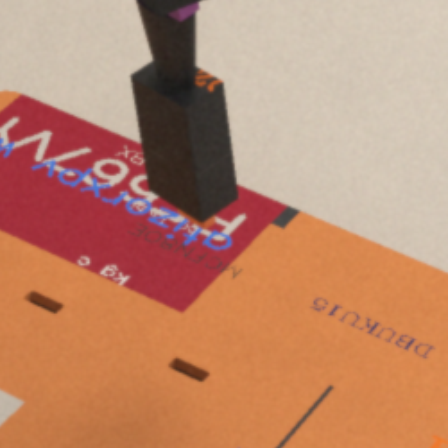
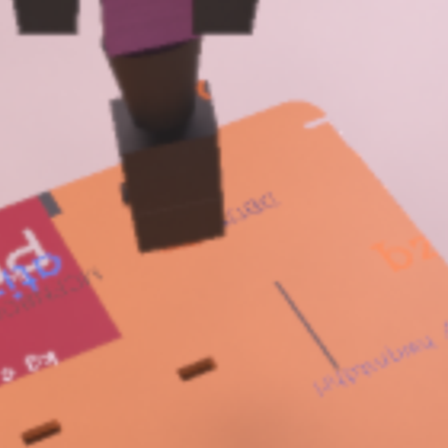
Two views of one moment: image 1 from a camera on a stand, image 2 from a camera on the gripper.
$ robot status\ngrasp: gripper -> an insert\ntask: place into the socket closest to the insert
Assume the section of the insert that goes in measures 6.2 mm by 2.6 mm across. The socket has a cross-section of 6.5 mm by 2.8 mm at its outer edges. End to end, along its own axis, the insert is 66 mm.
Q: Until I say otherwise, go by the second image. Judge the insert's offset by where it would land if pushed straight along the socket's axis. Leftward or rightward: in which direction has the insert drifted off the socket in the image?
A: Leftward

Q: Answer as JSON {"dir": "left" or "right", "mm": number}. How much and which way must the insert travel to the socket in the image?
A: {"dir": "right", "mm": 2.3}

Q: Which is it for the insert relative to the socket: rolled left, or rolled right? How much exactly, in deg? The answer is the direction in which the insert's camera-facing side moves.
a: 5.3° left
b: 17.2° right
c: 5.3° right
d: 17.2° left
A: d

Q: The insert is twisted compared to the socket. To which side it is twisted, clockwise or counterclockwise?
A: Clockwise

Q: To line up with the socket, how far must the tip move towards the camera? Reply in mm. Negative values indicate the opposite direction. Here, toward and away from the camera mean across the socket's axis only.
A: -0.4

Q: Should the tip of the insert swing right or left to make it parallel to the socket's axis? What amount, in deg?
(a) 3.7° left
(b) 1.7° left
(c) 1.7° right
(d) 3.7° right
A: a

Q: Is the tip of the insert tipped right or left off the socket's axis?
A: right

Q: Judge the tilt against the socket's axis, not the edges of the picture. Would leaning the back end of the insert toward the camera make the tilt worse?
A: Yes

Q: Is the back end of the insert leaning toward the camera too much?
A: Yes
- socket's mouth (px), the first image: [188, 369]
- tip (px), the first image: [196, 218]
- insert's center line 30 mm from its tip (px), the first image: [174, 61]
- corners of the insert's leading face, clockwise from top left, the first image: [176, 213], [189, 205], [217, 222], [204, 231]
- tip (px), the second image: [180, 240]
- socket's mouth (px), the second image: [197, 369]
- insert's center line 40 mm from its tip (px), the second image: [152, 37]
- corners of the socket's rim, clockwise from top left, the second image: [175, 370], [211, 355], [219, 367], [183, 382]
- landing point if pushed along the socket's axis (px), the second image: [183, 371]
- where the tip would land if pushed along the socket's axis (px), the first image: [178, 362]

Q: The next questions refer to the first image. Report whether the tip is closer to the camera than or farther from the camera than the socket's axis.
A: farther
